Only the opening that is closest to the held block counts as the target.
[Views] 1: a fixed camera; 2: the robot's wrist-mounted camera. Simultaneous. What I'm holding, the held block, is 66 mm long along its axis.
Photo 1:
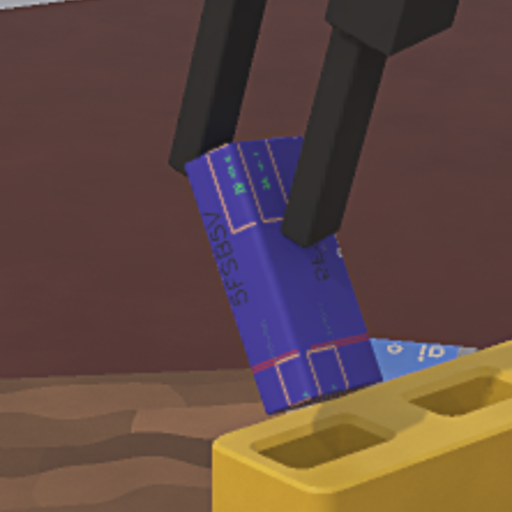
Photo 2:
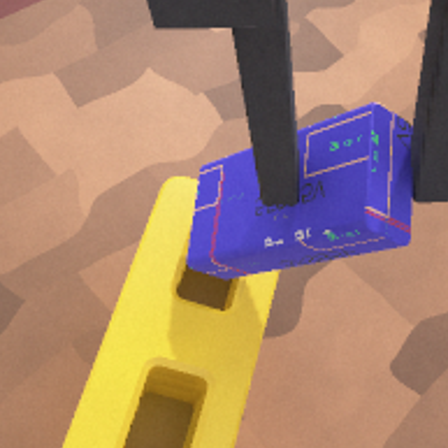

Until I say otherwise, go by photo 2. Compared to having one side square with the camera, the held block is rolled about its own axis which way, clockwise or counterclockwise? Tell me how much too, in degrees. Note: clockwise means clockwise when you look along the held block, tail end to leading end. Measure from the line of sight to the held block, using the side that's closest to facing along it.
29 degrees clockwise
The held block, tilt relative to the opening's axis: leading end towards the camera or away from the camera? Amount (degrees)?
1 degree away
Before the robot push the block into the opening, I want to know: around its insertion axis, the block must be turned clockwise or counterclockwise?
Clockwise
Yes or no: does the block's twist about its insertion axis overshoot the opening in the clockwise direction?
No
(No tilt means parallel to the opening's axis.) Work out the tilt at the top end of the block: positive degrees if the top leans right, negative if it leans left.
+32°
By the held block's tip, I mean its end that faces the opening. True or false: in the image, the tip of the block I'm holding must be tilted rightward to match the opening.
True
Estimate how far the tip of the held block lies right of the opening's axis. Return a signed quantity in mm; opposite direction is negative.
-4.1
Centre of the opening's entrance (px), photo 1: (323, 440)
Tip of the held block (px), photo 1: (326, 398)
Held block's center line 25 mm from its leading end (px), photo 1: (294, 303)
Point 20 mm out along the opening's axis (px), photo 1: (326, 367)
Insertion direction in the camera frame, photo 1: [-0.03, 0.93, 0.37]
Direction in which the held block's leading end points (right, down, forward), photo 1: [0.32, 0.95, -0.06]
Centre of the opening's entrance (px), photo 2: (217, 254)
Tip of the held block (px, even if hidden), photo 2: (215, 222)
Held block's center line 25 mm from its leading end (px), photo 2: (272, 206)
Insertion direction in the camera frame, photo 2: [-0.28, 0.45, 0.85]
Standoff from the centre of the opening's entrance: 13.7 mm
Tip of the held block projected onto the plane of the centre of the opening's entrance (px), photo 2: (208, 240)
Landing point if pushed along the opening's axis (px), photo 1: (324, 448)
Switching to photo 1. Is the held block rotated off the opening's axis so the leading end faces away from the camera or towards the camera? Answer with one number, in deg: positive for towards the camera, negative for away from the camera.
+26
